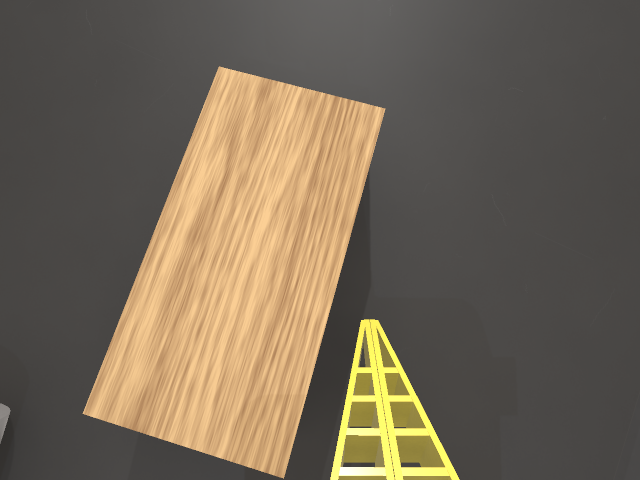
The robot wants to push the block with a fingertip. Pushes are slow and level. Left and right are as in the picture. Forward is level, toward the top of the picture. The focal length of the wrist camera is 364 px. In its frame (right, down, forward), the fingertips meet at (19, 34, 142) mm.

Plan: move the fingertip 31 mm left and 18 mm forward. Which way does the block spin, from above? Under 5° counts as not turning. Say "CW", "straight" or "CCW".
straight

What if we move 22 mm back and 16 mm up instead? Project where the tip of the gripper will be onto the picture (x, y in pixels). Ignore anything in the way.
(376, 397)

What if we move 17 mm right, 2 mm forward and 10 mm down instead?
(406, 323)

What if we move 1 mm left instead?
(366, 326)

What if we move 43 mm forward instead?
(365, 222)

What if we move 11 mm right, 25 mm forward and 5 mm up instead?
(397, 261)

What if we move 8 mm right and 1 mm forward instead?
(389, 325)
